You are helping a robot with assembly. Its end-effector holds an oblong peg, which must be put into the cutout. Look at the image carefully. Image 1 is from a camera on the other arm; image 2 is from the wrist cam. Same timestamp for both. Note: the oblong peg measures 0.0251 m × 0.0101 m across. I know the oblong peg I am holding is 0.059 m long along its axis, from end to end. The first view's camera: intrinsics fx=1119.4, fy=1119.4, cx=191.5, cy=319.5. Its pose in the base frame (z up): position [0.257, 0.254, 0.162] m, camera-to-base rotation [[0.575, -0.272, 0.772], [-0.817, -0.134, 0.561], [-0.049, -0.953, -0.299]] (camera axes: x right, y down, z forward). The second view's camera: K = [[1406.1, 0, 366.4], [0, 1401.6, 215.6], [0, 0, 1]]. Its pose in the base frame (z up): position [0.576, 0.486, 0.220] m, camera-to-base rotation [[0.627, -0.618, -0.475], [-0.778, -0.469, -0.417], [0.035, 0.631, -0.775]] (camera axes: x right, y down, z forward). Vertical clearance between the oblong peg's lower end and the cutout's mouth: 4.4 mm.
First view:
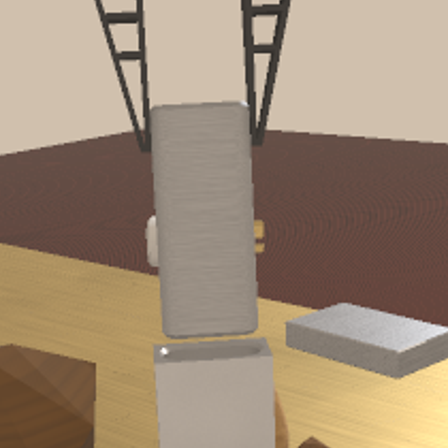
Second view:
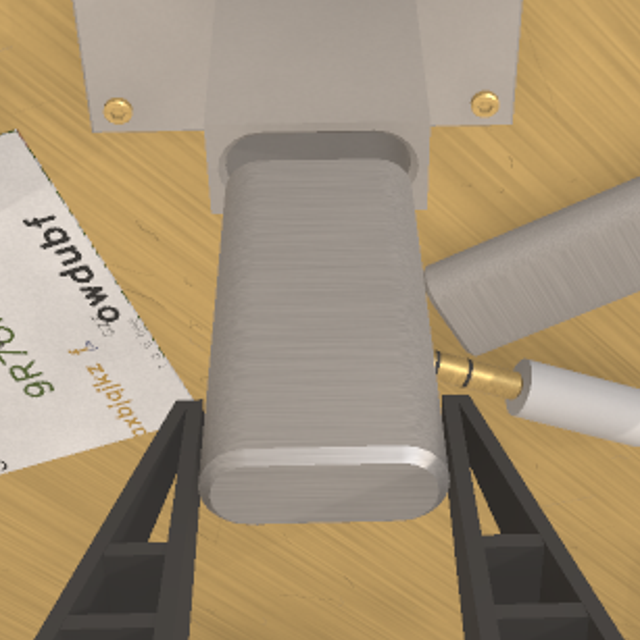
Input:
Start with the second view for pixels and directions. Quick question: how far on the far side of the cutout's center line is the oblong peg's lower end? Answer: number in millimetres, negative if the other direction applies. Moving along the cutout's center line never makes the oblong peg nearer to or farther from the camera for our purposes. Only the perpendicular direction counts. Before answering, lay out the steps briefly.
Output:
The second view: tip at [318, 187], cutout at [318, 168]
The first view: tip at [210, 334], cutout at [211, 350]
Let g be the gap along the axis, d the offset away from the second view's camera, and s the offset to the right in the second view
s ≈ 0.0 mm
In the second view it looks 2.6 mm out along the axis: 0.6 g + 0.8 d = 2.6
In the first view it looks 4.2 mm out along the axis: 0.95 g - 0.33 d + 0.02 s = 4.2
Solving: g = 4.4 mm, d = -0.1 mm
Answer: -0.1
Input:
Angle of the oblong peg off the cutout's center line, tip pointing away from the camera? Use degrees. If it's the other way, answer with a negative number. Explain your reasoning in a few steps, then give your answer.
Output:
Tip at [318, 187]
50 mm back along its center line: [323, 431]
If it were straight, that would be at [322, 474]
The difference has a component of 39.2 px toward the camera
At about 6.3 px/mm, that's 39.2 / 6.3 = 6.2 mm
Its back end leans asin(6.2 / 50) = 7° that way, so its tip points away from the camera
Answer: +7
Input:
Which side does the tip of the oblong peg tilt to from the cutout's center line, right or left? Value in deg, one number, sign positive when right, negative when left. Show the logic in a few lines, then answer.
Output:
Tip at [318, 187]
50 mm back along its center line: [323, 431]
If it were straight, that would be at [322, 474]
The difference has a component of 1.1 px right
At about 9.45 px/mm, that's 1.1 / 9.45 = 0.1 mm
Its back end leans asin(0.1 / 50) = 0° that way
Answer: 0
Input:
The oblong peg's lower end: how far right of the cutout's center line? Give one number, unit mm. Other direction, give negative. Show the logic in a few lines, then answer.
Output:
Tip at [318, 187], cutout at [318, 168]
Gap along the axis ≈ 4.4 mm
Pushed straight in, it lands at [318, 168]
Its miss has a component of 0.0 px right
Scale that way ≈ 7.29 px/mm
Offset = 0.0 / 7.29 = 0.0 mm
Answer: 0.0
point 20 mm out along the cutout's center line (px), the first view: [208, 276]
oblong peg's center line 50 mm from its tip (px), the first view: [200, 140]
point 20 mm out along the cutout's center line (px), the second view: [319, 263]
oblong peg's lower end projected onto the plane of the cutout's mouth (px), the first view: [211, 350]
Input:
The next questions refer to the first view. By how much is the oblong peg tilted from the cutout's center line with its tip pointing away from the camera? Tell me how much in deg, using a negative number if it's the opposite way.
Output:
-7
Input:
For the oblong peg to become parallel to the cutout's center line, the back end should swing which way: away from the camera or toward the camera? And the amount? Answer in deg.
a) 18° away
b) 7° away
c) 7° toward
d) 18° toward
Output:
c
